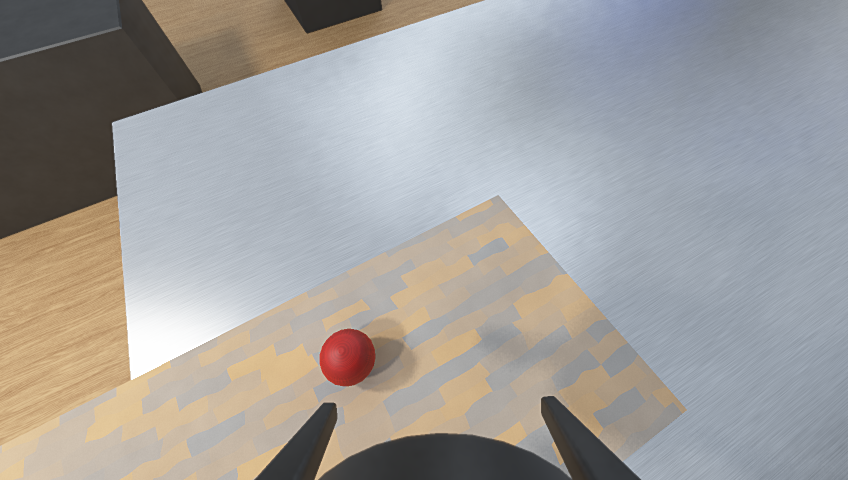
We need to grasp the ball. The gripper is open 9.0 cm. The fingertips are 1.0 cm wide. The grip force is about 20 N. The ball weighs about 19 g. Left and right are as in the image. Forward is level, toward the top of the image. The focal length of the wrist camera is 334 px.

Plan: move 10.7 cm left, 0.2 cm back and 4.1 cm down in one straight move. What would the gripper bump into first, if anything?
Nothing

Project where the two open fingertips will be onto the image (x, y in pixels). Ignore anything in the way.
[166, 420] and [325, 415]

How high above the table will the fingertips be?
6.1 cm
